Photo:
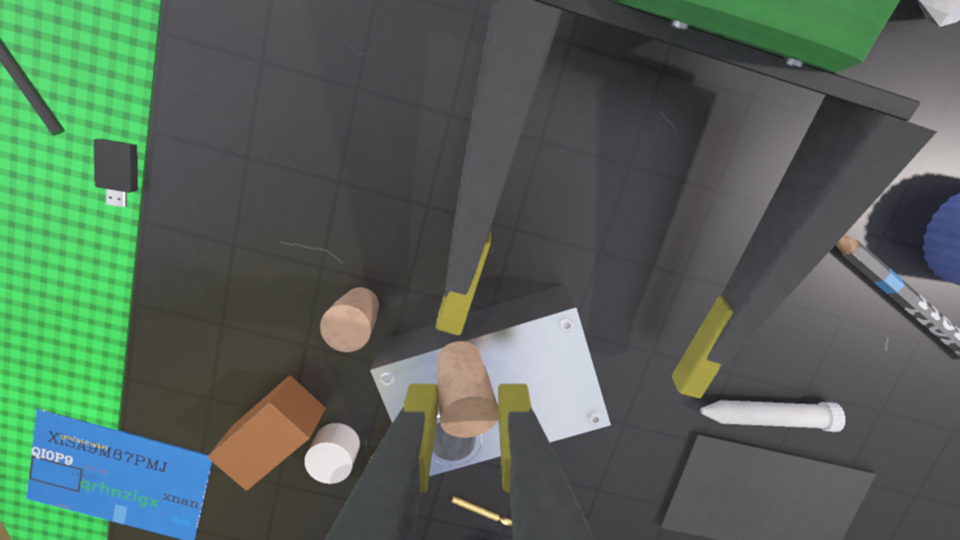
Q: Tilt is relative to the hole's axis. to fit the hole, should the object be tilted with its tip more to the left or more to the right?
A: right
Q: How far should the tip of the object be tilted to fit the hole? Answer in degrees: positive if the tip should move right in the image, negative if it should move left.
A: +11°
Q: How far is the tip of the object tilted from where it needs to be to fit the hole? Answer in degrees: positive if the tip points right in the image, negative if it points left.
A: -11°
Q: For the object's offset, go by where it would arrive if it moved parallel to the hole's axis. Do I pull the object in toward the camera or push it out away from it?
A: Push it out away from the camera, 39.2 mm.
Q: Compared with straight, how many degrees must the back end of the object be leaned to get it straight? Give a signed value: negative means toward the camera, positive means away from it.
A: -18°
